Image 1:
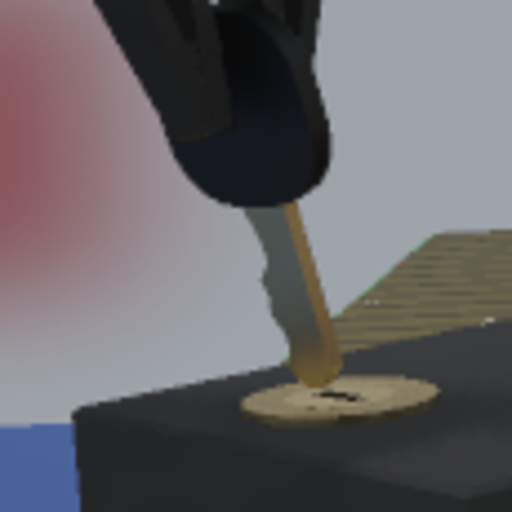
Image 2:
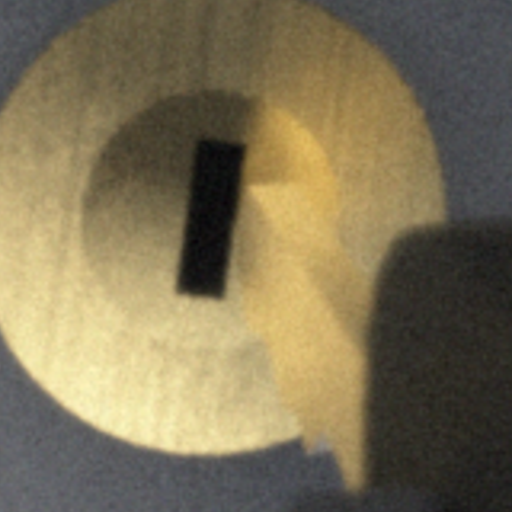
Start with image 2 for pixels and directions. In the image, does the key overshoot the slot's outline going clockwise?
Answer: No.
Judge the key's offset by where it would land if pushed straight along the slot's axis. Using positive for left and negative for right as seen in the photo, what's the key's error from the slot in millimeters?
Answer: -3 mm
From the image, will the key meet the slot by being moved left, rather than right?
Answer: Yes
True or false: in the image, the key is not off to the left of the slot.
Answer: True
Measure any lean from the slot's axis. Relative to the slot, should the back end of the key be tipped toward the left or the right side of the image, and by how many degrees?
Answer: Toward the left side, 14 degrees
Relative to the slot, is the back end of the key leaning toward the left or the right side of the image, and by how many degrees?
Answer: Toward the right side, 14 degrees
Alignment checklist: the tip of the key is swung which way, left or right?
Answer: left
